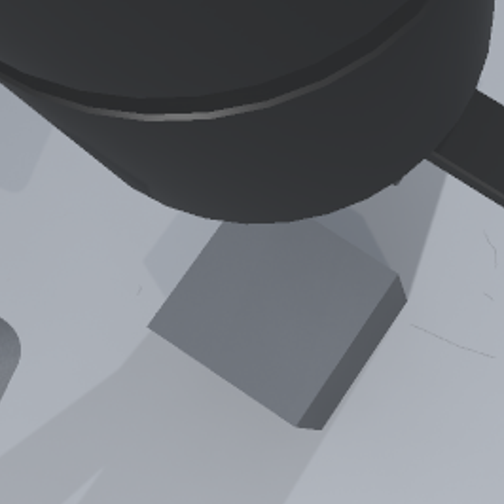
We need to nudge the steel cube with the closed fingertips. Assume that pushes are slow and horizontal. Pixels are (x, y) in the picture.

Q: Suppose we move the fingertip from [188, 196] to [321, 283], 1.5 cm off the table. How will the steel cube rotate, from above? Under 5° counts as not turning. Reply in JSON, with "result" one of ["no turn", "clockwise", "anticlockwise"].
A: {"result": "clockwise"}
